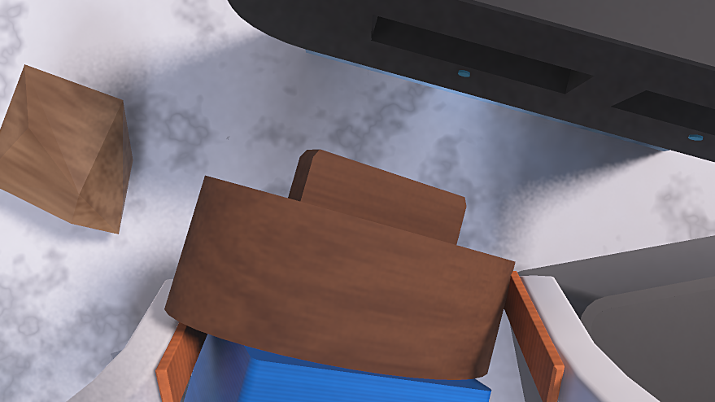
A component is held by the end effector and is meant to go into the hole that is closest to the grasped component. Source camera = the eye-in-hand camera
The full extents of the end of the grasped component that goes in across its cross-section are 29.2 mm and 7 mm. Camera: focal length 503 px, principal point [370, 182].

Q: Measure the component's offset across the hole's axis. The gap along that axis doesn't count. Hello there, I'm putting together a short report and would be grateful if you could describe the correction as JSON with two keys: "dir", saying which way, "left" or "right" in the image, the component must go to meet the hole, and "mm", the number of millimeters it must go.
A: {"dir": "right", "mm": 8}

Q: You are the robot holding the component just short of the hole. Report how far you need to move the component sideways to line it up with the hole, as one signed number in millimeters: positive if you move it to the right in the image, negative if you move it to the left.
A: +8 mm

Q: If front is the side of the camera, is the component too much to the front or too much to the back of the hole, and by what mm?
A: Too much to the back, 10 mm.
